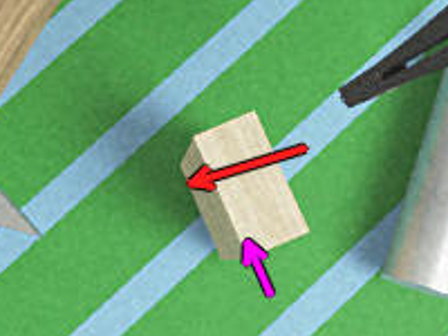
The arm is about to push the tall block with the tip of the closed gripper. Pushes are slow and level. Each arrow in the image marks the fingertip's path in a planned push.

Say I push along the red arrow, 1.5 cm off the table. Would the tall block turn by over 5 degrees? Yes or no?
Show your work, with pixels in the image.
The push goes from [303, 148] to [191, 182].
In the image, it goes mostly left.
The center of mass is at [236, 194]. Projected to the push's height, it's at [228, 199].
The push's line passes above the center of mass.
Pushing left, above the center of mass, turns it counterclockwise.
Answer: Yes
